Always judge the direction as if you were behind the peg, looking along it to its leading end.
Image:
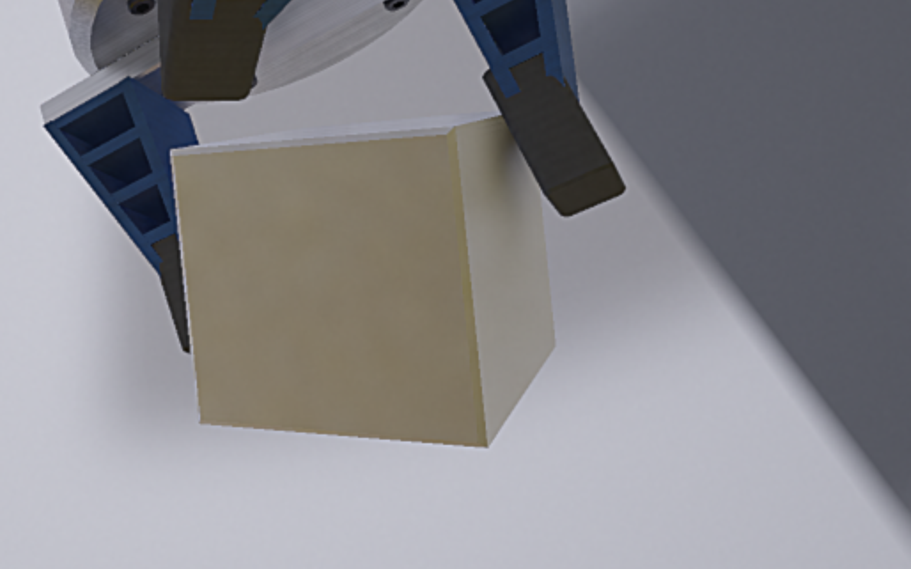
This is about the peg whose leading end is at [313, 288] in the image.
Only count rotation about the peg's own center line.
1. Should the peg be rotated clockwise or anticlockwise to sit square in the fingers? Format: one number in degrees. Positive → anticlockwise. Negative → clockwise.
-22

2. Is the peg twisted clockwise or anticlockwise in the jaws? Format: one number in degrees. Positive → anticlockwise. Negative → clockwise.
+22

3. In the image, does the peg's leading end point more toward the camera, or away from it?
toward
